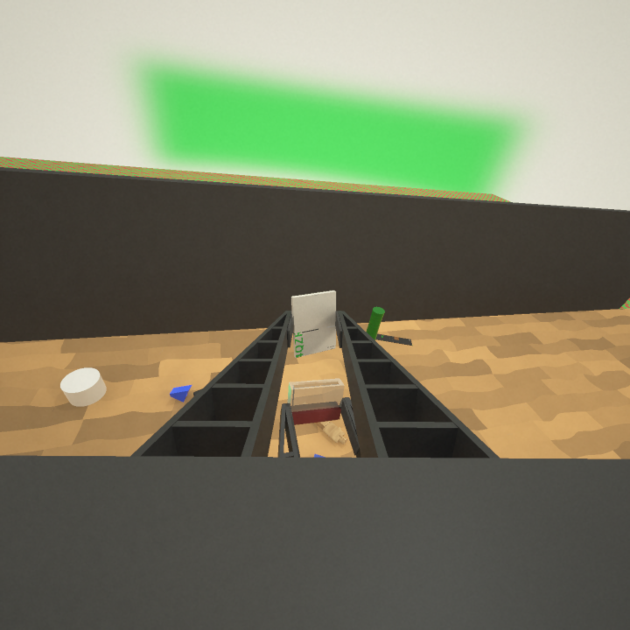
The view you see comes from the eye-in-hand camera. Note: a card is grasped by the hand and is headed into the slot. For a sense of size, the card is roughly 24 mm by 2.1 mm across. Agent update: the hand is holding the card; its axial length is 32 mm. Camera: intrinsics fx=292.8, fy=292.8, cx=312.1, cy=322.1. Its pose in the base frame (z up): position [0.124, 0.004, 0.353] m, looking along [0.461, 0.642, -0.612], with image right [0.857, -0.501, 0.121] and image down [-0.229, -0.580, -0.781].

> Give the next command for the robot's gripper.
Swing the card's tail end 6° right, pivoting on its leading end. Turn it 12° clockwise, as seen from its tail end. Move the card 2 mm right and 6 mm closer to the camera. Then slide it straight in.

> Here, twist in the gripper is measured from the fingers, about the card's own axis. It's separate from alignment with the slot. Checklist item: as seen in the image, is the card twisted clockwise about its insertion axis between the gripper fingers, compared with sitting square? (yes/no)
No

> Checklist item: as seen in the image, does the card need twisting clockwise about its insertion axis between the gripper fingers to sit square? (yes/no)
Yes

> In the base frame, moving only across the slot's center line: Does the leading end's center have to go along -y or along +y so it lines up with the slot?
-y

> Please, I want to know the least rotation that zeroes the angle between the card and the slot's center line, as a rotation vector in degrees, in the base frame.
[4, 4, -2]

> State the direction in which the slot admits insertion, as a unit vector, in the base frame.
[-0.13, -0.28, -0.95]

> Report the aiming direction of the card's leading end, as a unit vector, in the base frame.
[-0.05, -0.36, -0.93]

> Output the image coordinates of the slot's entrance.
(316, 383)

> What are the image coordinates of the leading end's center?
(315, 352)

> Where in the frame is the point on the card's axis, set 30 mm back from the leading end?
(314, 297)

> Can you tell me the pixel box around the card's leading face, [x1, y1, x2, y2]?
[294, 347, 335, 358]

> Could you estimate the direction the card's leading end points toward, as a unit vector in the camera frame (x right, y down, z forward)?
[0.02, 0.95, 0.32]

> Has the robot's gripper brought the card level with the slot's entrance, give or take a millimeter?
No

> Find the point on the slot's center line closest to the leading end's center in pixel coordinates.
(319, 357)

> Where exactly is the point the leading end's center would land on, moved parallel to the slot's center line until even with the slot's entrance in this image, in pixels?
(313, 377)
